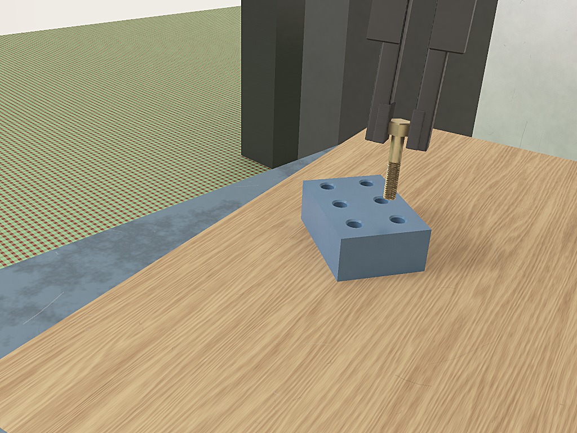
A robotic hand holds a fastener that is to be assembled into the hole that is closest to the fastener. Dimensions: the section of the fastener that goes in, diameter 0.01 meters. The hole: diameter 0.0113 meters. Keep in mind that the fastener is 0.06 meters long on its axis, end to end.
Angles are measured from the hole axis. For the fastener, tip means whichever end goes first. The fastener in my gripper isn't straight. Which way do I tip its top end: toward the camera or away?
Toward the camera.
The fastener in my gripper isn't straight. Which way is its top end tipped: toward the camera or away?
Away from the camera.
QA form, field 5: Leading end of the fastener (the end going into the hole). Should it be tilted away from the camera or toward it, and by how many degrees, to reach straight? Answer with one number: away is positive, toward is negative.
6°
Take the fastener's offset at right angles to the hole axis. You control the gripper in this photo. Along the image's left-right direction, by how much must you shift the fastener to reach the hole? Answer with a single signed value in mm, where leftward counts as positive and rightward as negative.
-8.9 mm
